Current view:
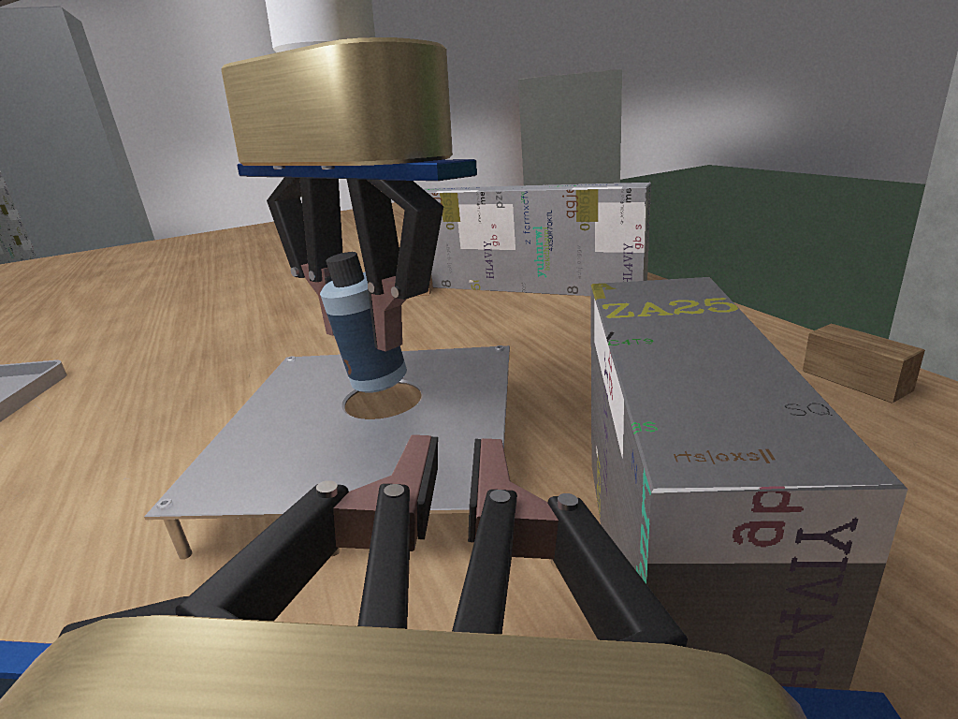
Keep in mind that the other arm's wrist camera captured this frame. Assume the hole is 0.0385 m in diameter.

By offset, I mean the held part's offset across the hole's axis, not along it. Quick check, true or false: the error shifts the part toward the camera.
False
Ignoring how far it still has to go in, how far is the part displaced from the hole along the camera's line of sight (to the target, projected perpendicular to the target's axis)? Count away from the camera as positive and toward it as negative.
+5.6 mm
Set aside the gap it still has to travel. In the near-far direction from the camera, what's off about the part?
It's too far from the camera.
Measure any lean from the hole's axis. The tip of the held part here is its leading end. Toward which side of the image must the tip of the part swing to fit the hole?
Left
